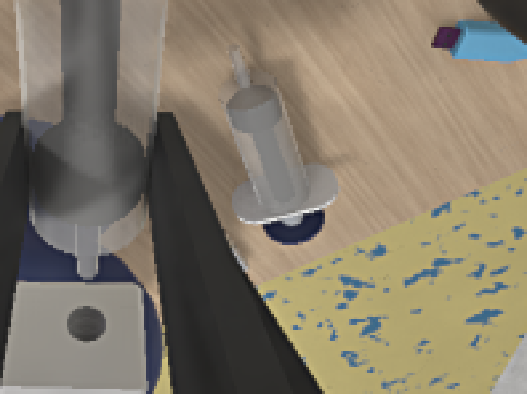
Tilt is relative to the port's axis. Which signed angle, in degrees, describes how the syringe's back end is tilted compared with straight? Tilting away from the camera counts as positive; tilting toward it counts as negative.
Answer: -4°
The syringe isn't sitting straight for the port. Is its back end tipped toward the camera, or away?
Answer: Toward
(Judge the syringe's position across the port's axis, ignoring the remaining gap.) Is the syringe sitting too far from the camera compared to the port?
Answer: Yes
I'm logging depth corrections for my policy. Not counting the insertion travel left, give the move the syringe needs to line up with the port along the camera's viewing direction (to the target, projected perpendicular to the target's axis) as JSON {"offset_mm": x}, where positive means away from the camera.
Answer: {"offset_mm": -5}
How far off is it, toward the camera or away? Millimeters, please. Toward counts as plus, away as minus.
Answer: -5 mm
